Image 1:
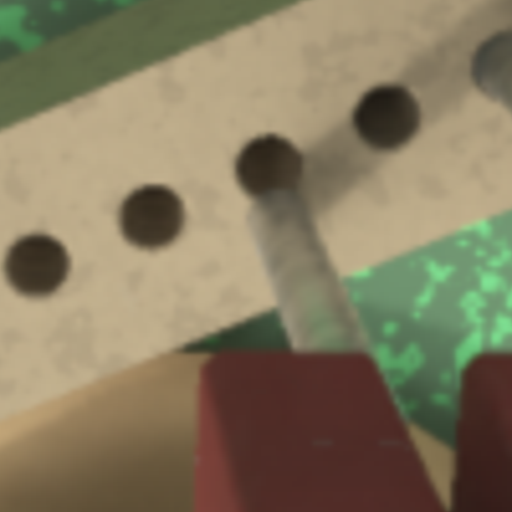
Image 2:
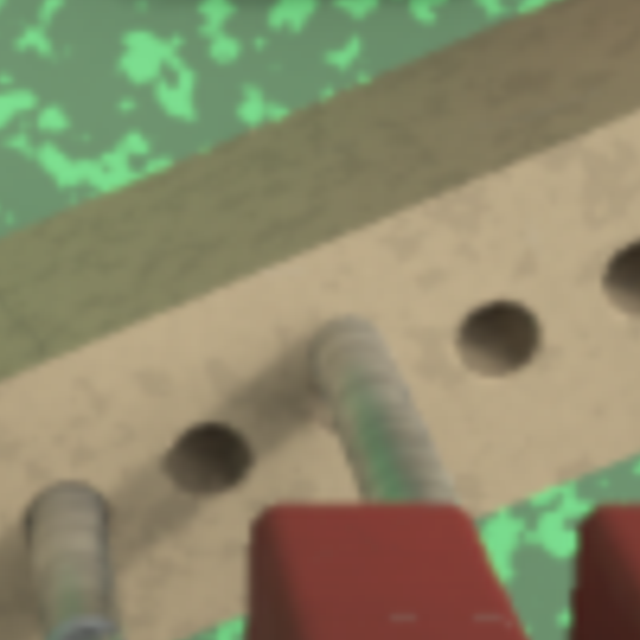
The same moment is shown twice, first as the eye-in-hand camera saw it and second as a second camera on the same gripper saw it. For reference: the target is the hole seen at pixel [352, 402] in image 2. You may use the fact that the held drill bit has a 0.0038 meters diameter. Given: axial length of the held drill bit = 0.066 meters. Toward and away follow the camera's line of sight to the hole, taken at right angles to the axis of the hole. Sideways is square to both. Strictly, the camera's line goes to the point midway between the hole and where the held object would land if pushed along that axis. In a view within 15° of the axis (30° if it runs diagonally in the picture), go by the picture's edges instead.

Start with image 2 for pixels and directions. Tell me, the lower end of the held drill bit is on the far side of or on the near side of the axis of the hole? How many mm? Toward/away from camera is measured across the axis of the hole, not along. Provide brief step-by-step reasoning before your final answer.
Image 2: leading end at (346, 348), hole at (352, 402)
Image 1: leading end at (277, 216), hole at (270, 167)
Let g be the gap along the axis, d the offset away from image 2's camera, and s the offset to the right in image 2
s ≈ 0.7 mm
In image 2 it looks -2.6 mm out along the axis: 0.45 g + 0.89 d - 0.01 s = -2.6
In image 1 it looks 2.9 mm out along the axis: 0.3 g - 0.95 d - 0.03 s = 2.9
Solving: g = 0.2 mm, d = -3.0 mm
Final answer: 3.0 mm to the near side
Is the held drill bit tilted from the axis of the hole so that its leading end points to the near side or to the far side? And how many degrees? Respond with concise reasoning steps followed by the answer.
If it were straight, the held drill bit would be seen about 26° from end-on
It's seen about 23° from end-on
Its tail end leans 26 - 23 = 3° to the near side, so its leading end points to the far side
Final answer: 3 degrees to the far side
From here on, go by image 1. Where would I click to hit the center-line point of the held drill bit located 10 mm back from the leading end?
(303, 278)
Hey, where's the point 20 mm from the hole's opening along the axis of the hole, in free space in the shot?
(318, 275)
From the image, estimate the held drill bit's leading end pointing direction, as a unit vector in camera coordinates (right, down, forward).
[-0.02, -0.31, 0.95]
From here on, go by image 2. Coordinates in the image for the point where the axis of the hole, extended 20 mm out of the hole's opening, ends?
(433, 603)
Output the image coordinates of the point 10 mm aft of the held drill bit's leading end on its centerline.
(379, 427)
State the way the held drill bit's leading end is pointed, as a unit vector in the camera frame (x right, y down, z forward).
[-0.02, -0.31, 0.95]
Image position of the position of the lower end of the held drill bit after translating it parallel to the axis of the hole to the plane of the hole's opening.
(345, 346)
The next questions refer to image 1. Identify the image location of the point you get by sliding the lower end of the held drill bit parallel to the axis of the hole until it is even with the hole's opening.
(276, 214)
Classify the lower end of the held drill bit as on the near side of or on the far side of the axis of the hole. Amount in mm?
3.0 mm to the far side
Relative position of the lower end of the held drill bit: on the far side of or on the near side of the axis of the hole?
far side
